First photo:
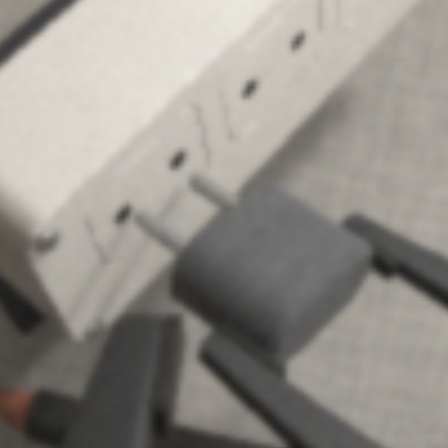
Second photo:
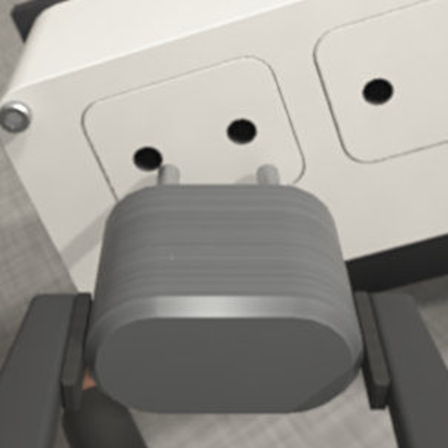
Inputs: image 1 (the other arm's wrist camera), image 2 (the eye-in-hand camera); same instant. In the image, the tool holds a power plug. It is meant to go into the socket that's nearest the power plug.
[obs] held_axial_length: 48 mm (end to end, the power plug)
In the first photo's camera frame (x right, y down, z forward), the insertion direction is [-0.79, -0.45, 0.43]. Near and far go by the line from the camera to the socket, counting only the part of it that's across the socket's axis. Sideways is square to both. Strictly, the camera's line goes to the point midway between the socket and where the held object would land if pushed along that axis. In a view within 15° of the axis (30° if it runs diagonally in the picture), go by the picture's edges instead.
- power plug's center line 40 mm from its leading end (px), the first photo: [297, 290]
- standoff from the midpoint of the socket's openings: 0.1 cm
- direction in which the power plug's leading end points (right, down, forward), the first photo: [-0.79, -0.45, 0.43]
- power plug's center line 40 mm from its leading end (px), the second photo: [222, 324]
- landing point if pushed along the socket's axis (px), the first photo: [162, 193]
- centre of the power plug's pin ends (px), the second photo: [218, 171]
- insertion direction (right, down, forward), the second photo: [0.00, -0.41, 0.91]
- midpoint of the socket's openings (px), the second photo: [194, 145]
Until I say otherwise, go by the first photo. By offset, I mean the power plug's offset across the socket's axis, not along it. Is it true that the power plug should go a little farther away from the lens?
No
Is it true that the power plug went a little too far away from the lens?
Yes
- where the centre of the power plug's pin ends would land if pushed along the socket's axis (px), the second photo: [217, 168]
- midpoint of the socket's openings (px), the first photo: [150, 187]
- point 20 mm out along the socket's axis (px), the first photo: [214, 234]
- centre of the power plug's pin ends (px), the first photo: [166, 196]
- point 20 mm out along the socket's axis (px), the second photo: [193, 209]
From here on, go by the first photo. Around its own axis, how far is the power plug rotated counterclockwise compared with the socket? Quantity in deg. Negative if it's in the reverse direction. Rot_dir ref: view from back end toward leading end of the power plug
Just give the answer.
-19
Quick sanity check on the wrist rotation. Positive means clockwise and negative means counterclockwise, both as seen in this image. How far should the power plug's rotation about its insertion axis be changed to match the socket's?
-19°
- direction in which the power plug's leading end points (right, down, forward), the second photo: [0.00, -0.41, 0.91]
